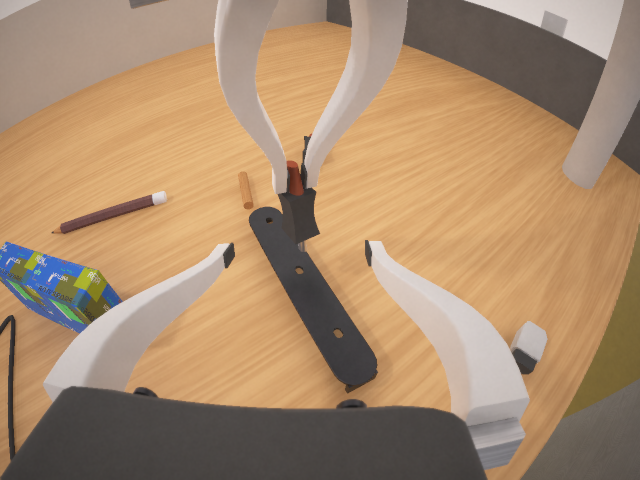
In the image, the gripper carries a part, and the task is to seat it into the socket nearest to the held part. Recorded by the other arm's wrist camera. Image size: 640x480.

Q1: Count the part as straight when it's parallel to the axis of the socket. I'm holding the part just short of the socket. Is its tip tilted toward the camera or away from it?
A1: Toward the camera.
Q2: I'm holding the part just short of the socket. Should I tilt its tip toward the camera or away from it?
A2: Away from the camera.
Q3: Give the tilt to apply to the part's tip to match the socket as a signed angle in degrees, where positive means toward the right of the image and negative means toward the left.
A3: -4°
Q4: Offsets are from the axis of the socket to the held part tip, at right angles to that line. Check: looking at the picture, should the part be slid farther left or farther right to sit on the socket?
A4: Farther left
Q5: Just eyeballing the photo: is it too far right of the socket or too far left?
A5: It's too far right.
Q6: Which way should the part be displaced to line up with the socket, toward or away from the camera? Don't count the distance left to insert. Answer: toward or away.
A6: toward
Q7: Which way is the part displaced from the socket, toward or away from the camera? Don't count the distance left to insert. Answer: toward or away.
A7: away
